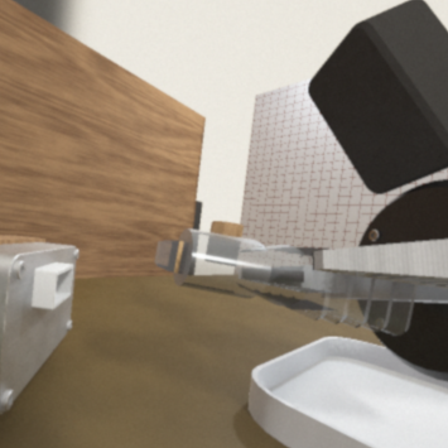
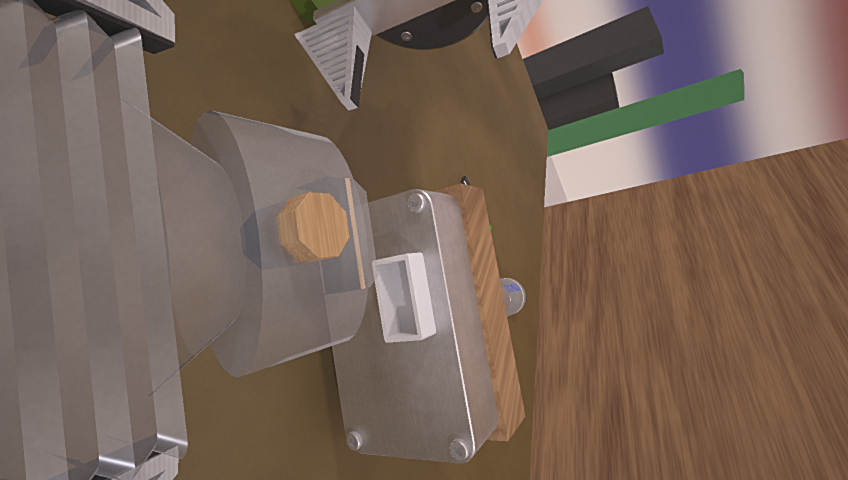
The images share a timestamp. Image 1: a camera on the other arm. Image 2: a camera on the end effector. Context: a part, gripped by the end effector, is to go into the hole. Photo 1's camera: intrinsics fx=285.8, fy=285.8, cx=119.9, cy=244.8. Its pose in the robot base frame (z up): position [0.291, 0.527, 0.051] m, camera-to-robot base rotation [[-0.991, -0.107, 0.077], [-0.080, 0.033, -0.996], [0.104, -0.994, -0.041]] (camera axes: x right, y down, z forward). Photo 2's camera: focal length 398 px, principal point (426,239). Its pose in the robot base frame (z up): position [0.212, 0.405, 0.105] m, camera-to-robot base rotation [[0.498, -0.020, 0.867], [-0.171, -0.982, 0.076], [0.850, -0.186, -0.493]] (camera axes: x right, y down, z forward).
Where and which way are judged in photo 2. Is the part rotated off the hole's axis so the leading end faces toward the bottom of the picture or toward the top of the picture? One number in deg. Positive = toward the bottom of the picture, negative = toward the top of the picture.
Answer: 0
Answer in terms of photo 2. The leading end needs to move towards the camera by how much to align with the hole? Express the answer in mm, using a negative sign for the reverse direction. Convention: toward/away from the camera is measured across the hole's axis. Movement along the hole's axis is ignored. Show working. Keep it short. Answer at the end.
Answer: Photo 2: leading end at (358,236), hole at (396,299)
Photo 1: leading end at (157,252), hole at (64,284)
Let g be the gap along the axis, d the offset away from photo 2's camera, and s the offset downward in photo 2
s ≈ -19.0 mm
In photo 2 it looks 5.0 mm out along the axis: 0.58 g + 0.81 d + 0.1 s = 5.0
In photo 1 it looks 33.3 mm out along the axis: 0.97 g + 0.04 d + 0.24 s = 33.3
Solving: g = 39.9 mm, d = -20.0 mm
So: -20.0
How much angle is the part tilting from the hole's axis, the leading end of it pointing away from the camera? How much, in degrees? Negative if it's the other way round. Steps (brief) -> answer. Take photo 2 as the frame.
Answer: Leading end at (358,236)
50 mm back along its center line: (93,247)
If it were straight, that would be at (104,241)
The difference has a component of 13.0 px further from the camera
At about 3.66 px/mm, that's 13.0 / 3.66 = 3.6 mm
Its rear end leans asin(3.6 / 50) = 4° that way, so its leading end points nearer to the camera
So: -4
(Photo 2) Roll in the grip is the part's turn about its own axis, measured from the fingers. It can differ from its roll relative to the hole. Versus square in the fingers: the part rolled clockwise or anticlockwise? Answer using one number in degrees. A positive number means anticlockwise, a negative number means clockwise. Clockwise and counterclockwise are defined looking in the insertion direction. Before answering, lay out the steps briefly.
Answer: Across its leading end, its midline runs from (352,196) to (364,277)
Square in the fingers, that would run from (357,195) to (359,277)
So it's rolled about 9° anticlockwise
So: 9
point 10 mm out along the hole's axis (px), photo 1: (85,287)
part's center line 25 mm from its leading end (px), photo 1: (222,264)
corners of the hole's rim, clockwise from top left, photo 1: (57,275), (72,268), (70,292), (54,304)
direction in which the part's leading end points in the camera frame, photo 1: [-0.98, -0.18, 0.07]
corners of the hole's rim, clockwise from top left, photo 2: (375,265), (404,259), (417,334), (387,337)
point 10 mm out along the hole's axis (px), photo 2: (378,303)
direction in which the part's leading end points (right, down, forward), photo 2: [0.56, -0.04, 0.83]
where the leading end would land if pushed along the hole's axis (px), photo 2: (438,234)
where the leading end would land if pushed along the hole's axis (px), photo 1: (56,241)
